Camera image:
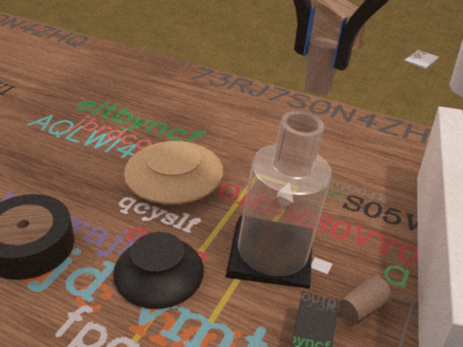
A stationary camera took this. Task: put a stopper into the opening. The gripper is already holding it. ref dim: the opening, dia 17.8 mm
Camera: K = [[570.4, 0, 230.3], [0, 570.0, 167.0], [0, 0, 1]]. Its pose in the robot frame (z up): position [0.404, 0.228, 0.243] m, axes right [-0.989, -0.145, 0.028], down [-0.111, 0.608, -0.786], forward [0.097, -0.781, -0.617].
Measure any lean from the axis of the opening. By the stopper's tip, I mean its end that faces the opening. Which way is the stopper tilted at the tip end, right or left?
Right
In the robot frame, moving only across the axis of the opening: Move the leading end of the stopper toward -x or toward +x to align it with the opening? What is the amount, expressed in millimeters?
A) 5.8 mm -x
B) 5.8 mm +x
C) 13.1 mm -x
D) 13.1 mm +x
B
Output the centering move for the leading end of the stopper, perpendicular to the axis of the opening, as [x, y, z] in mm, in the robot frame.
[5.8, 24.1, 0.5]
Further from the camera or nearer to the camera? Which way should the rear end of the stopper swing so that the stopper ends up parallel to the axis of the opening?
nearer
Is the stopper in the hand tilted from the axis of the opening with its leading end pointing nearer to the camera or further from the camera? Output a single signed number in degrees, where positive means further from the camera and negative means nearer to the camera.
-8.5
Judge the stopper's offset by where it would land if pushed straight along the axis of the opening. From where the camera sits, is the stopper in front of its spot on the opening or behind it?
behind
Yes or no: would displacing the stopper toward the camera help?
Yes
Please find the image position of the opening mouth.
[302, 123]
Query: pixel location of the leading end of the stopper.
[317, 89]
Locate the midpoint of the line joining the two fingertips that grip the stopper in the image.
[320, 60]
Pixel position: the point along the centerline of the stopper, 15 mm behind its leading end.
[321, 65]
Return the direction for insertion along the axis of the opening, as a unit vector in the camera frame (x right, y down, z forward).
[-0.11, 0.77, 0.62]
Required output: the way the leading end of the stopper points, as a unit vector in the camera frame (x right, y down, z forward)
[-0.10, 0.86, 0.50]
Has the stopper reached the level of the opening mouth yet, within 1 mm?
no
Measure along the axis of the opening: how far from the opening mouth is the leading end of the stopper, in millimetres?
8.4 mm
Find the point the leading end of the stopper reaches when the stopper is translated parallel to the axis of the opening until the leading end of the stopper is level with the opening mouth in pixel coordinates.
[314, 102]
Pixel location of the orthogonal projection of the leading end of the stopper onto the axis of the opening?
[305, 110]
